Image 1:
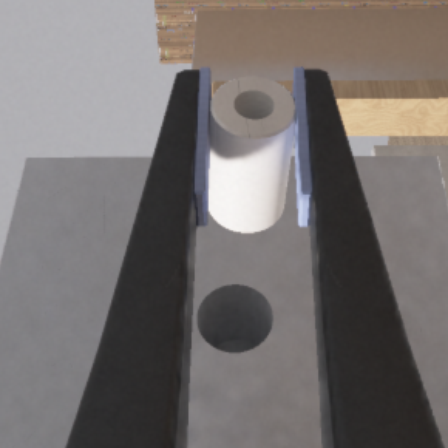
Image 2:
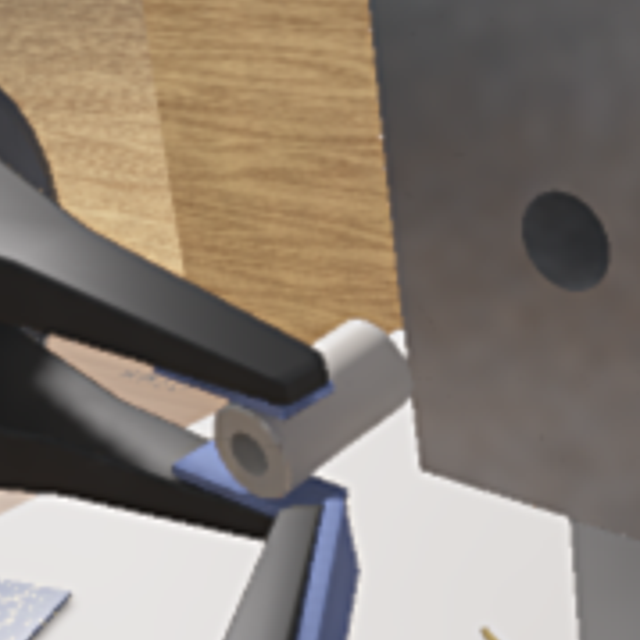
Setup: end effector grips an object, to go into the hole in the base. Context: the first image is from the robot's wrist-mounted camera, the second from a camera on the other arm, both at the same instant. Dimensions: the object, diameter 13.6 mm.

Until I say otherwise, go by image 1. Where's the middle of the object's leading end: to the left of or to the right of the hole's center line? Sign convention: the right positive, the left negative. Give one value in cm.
+0.3
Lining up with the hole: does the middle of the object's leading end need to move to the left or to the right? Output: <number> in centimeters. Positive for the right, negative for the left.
-0.3
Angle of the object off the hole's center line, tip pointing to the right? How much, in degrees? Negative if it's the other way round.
-4
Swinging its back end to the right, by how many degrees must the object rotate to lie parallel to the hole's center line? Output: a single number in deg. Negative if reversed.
-4
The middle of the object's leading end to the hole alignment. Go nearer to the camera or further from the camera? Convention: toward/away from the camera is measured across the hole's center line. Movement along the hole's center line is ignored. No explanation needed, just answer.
further
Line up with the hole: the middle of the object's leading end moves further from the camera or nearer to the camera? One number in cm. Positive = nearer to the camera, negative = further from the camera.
-0.2
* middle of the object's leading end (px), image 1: (245, 200)
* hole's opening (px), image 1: (235, 317)
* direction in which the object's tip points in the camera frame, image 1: [-0.04, 0.73, 0.68]
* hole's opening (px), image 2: (565, 241)
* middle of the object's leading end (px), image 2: (372, 366)
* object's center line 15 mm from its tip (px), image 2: (297, 420)
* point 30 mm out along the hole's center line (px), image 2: (436, 318)
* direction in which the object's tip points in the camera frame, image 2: [0.54, -0.50, 0.68]
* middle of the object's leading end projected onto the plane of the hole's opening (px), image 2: (555, 255)
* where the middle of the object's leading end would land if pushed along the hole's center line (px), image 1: (247, 326)
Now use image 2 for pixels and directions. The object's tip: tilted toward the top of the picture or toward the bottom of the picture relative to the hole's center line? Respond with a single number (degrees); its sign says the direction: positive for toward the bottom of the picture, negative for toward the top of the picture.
-3
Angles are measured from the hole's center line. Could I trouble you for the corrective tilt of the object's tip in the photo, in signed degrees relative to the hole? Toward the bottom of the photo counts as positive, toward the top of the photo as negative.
+3°
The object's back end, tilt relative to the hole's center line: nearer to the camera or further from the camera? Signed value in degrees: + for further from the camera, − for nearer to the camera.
+2
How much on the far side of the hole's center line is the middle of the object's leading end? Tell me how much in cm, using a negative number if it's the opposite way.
+0.3
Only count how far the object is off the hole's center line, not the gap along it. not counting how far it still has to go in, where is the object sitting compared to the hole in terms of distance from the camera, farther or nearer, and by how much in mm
farther, 3 mm
